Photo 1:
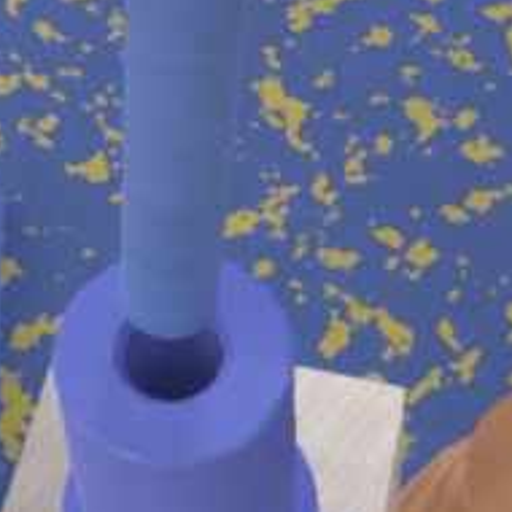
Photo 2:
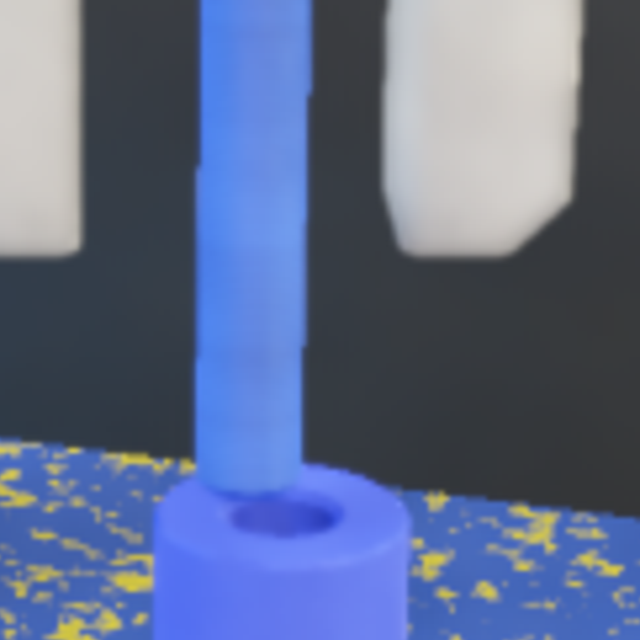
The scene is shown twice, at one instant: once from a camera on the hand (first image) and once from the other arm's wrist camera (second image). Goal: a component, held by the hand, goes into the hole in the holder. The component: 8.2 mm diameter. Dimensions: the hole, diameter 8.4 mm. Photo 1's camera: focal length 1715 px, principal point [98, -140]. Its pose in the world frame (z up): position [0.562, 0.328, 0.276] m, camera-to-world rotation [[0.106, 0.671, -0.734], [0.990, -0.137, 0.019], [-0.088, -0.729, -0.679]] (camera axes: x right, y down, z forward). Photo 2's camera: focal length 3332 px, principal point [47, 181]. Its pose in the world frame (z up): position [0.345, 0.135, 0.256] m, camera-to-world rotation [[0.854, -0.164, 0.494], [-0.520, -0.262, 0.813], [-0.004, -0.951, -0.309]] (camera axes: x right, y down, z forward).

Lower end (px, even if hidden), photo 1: [168, 301]
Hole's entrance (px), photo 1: [172, 350]
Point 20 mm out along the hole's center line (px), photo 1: [156, 207]
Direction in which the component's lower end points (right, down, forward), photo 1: [0.00, 0.70, 0.72]
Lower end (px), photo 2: [247, 490]
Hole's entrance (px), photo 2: [282, 511]
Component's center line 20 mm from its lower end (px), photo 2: [251, 238]
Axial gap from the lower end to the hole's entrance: 2 mm
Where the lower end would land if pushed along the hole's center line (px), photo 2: [247, 519]
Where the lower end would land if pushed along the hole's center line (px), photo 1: [170, 316]
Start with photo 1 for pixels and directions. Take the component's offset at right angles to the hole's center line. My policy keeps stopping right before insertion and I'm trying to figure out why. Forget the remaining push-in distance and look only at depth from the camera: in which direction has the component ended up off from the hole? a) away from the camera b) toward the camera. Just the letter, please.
a
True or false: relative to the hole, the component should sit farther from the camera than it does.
False
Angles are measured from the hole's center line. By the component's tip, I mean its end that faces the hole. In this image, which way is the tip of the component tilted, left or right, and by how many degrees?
Left, 5 degrees
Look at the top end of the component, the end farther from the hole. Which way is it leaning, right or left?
Right
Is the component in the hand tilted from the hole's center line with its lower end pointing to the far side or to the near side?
Far side
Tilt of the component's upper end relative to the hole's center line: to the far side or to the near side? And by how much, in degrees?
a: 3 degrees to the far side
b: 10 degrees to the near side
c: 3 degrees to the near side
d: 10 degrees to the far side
c
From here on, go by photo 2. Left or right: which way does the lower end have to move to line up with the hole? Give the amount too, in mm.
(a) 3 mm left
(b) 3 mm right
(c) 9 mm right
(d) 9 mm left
b
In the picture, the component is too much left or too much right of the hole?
Too much left
